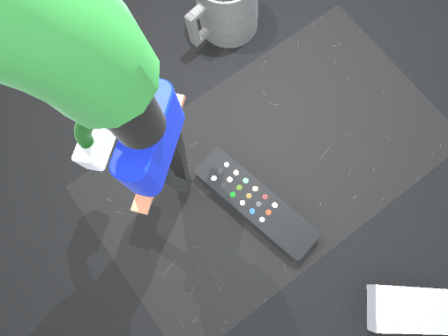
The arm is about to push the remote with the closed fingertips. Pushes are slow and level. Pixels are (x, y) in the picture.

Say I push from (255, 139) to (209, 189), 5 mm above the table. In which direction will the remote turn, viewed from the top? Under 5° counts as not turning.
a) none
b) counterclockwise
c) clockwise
b
